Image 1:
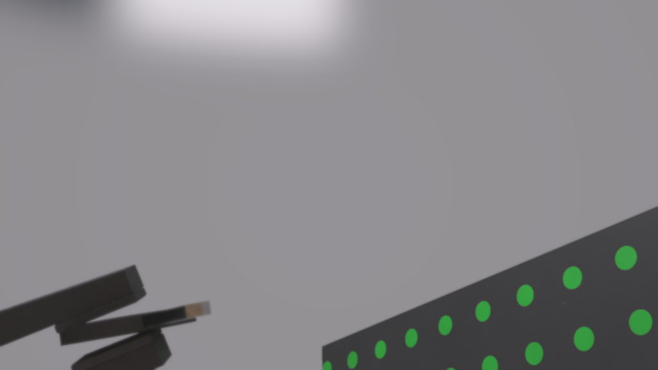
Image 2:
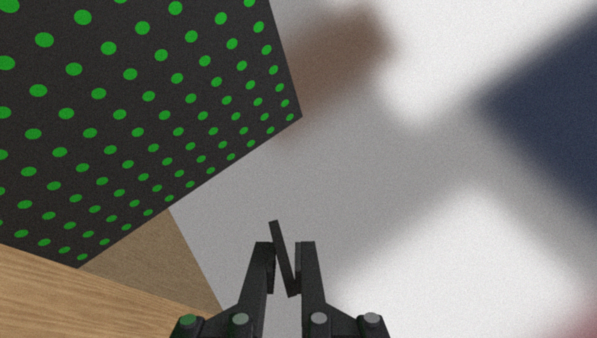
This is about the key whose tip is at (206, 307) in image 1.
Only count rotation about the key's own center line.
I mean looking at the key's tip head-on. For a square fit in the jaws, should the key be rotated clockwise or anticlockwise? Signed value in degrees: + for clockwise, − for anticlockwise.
-16
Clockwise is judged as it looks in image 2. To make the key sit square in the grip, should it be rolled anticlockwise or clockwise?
clockwise
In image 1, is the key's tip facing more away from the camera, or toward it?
toward
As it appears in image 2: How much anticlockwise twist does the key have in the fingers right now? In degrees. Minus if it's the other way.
+16
